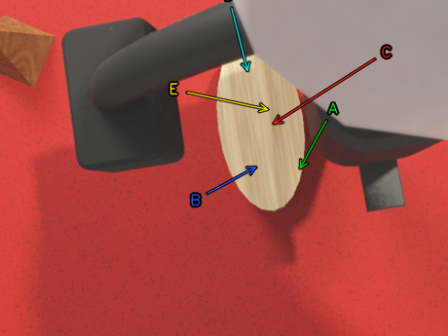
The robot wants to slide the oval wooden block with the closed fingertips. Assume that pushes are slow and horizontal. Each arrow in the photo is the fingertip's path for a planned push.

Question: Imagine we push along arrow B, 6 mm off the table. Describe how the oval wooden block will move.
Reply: It slides, and turns counterclockwise by about 15° (seen from above).
